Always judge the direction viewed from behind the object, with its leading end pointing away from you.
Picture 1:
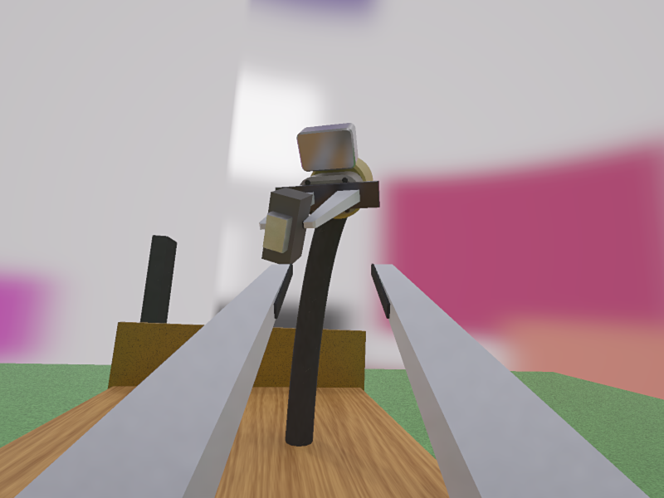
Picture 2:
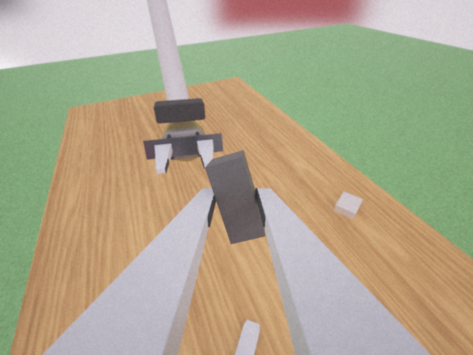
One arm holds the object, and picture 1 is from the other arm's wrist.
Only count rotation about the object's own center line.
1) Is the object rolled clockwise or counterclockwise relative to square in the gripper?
Counterclockwise
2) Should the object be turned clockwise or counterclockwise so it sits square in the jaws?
Clockwise
